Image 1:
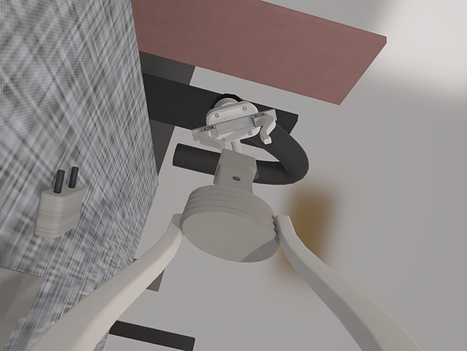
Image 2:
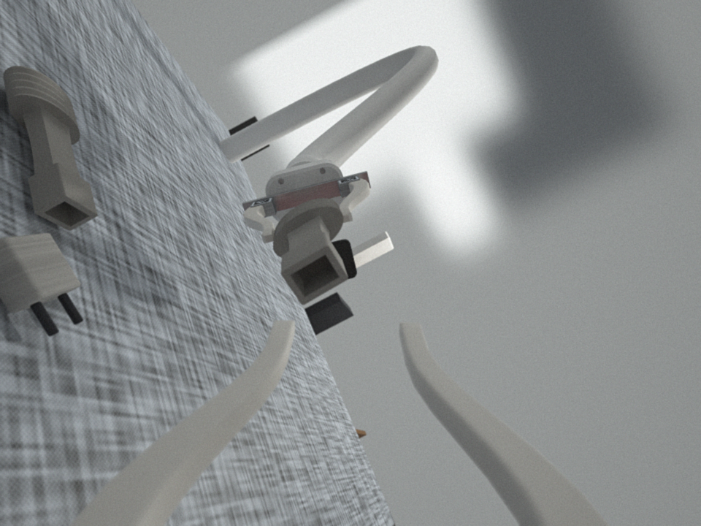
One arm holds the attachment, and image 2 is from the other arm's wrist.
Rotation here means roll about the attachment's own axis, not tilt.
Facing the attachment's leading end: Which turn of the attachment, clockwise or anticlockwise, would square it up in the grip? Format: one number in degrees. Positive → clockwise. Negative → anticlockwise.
16

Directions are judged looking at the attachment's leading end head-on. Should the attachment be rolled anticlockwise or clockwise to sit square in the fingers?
clockwise
